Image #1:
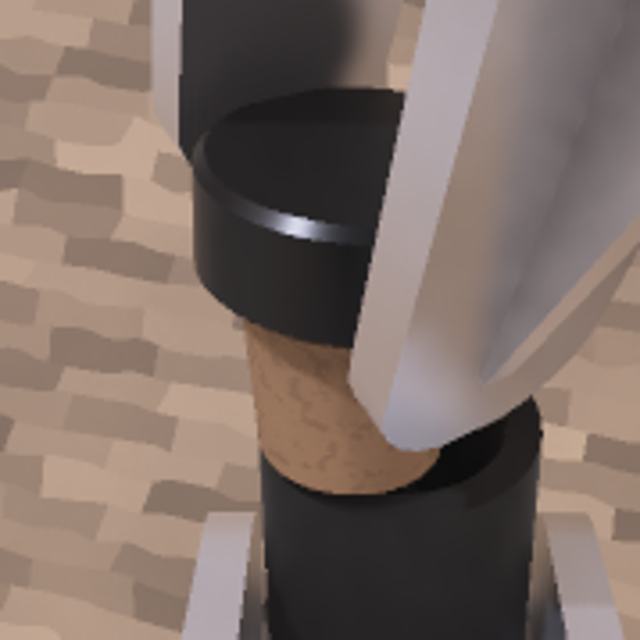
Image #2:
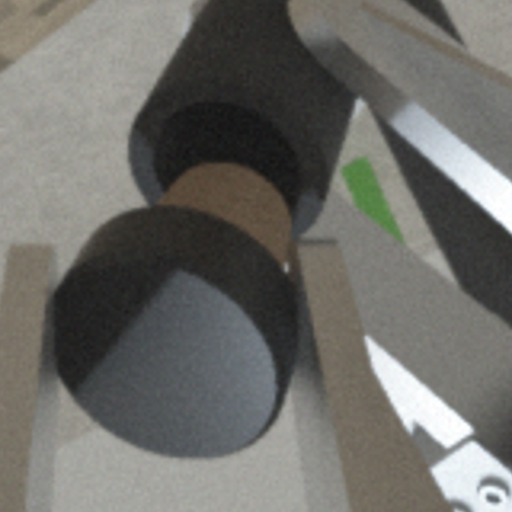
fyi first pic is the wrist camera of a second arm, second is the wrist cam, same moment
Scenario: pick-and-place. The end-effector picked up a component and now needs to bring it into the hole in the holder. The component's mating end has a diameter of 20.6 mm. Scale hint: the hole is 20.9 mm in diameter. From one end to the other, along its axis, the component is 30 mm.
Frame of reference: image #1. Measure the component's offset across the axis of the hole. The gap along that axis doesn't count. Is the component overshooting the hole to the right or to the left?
left
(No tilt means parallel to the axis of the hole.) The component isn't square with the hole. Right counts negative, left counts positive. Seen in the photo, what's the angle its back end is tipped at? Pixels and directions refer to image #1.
-2.8°
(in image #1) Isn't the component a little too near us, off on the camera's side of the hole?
Yes
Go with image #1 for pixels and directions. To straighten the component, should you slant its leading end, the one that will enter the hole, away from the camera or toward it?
away
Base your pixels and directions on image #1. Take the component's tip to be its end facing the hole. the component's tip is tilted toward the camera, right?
yes
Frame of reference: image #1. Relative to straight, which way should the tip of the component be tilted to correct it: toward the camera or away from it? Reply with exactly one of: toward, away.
away
